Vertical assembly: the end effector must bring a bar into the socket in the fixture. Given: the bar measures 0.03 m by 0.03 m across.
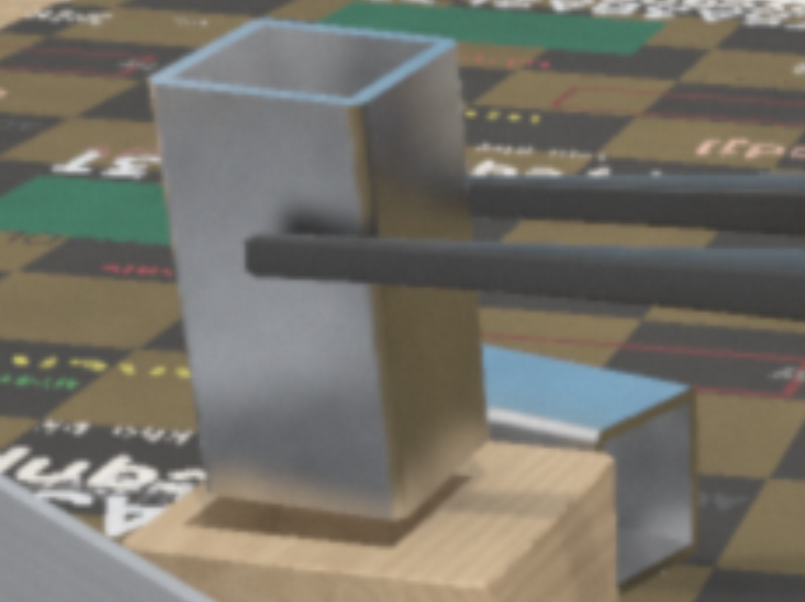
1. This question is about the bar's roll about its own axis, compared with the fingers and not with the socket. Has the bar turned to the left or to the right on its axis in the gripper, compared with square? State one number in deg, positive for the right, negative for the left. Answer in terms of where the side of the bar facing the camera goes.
-18
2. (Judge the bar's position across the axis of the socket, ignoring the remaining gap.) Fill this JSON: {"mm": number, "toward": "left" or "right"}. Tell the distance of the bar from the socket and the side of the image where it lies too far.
{"mm": 3, "toward": "right"}
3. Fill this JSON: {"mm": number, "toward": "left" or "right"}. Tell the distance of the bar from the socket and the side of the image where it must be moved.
{"mm": 3, "toward": "left"}
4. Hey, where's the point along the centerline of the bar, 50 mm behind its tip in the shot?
(312, 114)
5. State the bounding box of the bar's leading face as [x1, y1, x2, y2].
[200, 409, 495, 521]
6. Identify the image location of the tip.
(351, 463)
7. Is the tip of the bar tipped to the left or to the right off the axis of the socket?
right
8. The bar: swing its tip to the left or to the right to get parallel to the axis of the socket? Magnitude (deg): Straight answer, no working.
left, 2°
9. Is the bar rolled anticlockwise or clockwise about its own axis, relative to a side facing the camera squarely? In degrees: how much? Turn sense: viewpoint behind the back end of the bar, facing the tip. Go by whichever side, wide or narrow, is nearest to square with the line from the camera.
clockwise, 29°
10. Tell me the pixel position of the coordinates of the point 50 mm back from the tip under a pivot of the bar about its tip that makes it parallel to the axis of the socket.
(328, 105)
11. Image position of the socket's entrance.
(330, 500)
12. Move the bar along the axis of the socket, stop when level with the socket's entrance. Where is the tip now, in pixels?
(353, 501)
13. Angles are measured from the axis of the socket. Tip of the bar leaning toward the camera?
No
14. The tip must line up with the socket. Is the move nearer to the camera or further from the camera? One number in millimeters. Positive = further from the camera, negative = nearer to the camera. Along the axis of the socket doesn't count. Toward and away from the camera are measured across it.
1
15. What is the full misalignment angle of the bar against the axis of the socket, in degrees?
5°
